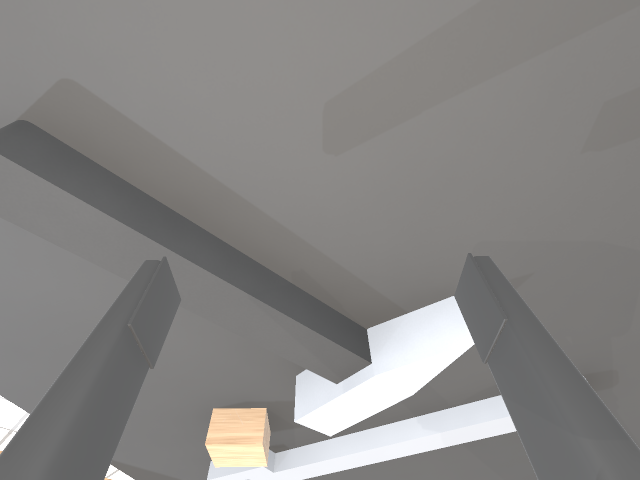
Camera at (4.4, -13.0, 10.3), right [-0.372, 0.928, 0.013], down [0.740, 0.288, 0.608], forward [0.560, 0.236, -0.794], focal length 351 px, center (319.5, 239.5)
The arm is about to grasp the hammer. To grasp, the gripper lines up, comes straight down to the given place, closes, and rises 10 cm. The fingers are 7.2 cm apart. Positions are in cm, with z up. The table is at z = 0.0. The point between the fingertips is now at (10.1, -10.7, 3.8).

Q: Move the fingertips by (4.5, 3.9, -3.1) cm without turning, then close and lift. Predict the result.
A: A finger hits the hammer on the way in.

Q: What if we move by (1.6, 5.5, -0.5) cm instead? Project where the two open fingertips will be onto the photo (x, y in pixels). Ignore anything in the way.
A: (347, 344) and (567, 341)
